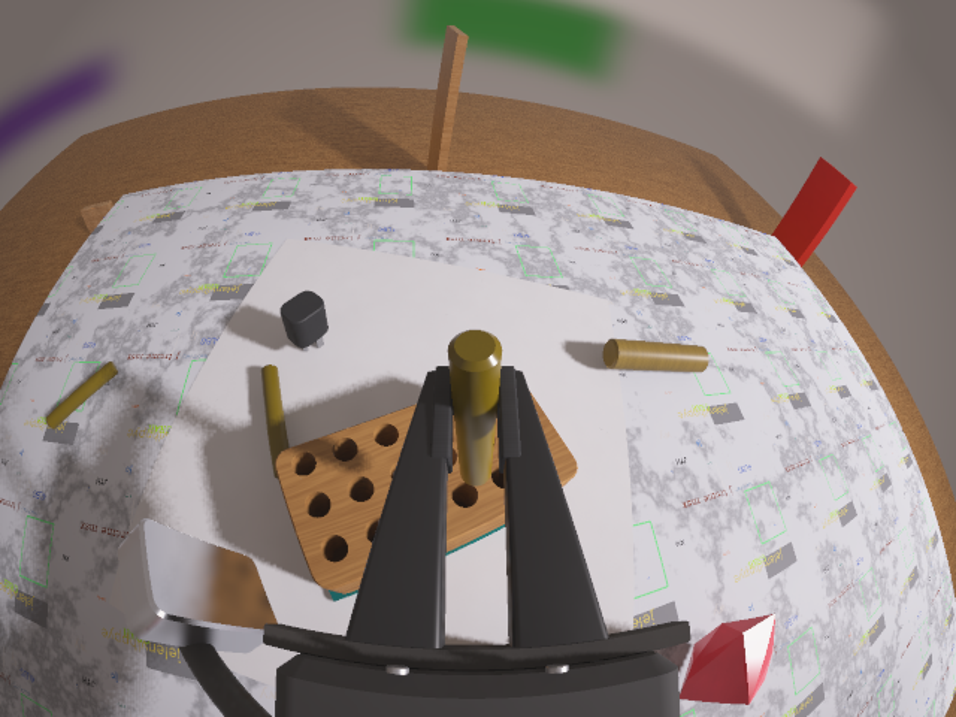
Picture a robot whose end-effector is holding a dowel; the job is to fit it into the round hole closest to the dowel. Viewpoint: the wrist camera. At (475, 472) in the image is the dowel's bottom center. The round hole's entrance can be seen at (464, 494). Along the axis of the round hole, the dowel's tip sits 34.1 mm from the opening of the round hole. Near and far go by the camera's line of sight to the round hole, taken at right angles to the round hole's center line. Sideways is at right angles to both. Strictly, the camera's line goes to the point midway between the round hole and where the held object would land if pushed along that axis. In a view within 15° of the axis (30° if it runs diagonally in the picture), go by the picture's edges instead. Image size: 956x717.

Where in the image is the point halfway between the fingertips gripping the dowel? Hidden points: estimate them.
(475, 377)
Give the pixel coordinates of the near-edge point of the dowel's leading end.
(471, 482)
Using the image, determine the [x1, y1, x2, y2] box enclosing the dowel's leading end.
[464, 462, 487, 483]
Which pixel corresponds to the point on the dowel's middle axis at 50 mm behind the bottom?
(475, 419)
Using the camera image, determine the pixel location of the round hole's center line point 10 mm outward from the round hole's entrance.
(467, 489)
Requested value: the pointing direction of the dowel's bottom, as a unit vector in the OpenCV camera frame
[0.00, 0.61, 0.79]
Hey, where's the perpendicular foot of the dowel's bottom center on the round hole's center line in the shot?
(475, 472)
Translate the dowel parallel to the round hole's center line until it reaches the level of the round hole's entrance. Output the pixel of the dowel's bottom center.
(464, 495)
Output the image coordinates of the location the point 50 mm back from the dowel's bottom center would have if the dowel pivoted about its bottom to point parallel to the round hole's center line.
(500, 420)
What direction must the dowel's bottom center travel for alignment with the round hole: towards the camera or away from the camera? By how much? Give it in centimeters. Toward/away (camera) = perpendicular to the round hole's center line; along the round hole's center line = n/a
away, 0.01 cm
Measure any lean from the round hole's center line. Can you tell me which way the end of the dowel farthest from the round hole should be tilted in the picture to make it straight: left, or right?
Right
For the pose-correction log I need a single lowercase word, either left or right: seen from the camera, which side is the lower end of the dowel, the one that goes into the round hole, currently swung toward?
right
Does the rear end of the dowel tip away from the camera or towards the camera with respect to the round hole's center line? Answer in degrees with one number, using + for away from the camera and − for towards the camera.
-4
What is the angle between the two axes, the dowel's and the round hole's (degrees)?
10°
